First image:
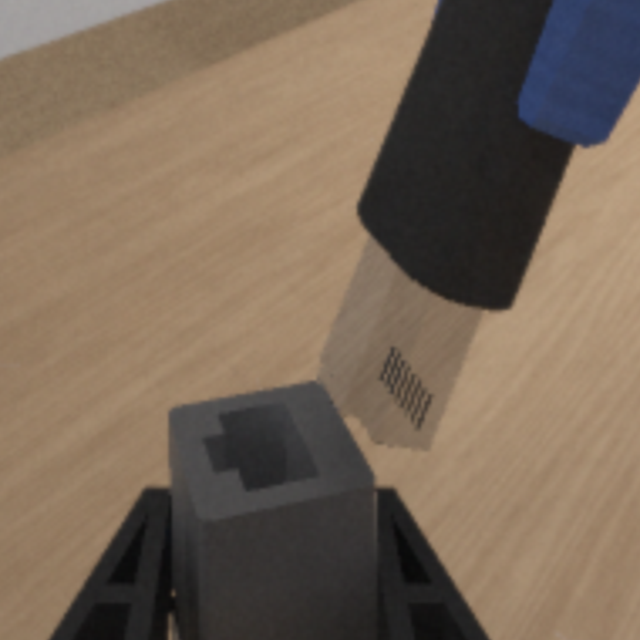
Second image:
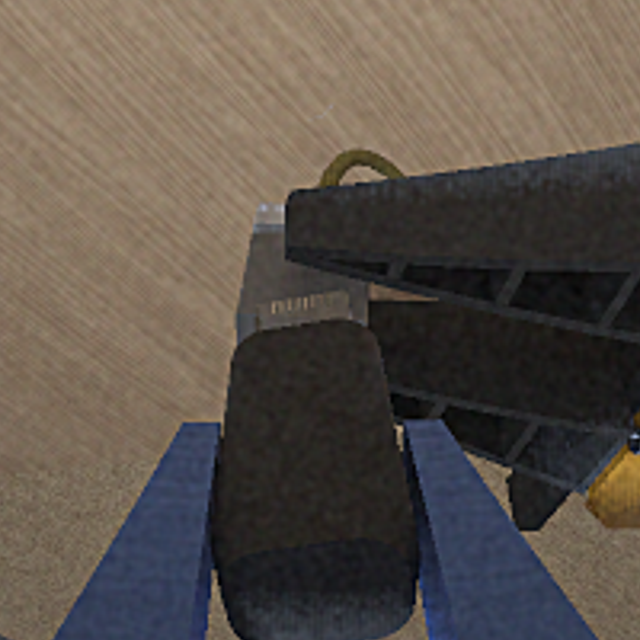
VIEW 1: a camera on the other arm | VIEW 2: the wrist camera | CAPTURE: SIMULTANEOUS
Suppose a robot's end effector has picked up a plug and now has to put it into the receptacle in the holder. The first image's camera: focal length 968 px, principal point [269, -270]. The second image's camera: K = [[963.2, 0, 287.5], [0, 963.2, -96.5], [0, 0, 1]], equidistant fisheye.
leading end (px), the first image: [370, 404]
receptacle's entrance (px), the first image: [266, 443]
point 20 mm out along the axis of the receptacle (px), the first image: [261, 228]
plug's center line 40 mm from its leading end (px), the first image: [523, 25]
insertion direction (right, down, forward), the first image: [0.03, 1.00, -0.09]
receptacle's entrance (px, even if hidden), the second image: [301, 355]
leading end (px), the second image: [305, 319]
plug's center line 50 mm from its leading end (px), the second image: [316, 563]
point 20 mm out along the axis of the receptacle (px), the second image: [285, 476]
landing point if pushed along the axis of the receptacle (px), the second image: [307, 306]
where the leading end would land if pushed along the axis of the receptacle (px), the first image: [371, 428]

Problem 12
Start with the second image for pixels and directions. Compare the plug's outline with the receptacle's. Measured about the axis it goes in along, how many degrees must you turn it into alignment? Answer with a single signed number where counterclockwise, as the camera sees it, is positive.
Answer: -10 degrees

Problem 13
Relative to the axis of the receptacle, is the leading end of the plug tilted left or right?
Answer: left

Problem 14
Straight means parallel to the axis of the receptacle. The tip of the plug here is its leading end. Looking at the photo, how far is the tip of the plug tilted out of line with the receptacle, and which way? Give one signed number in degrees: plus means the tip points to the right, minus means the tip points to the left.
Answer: -4°

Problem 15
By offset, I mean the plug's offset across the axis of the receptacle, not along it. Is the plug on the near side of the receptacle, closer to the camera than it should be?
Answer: Yes

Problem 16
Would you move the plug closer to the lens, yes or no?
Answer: No

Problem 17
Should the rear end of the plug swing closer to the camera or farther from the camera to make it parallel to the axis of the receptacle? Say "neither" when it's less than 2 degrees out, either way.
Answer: farther
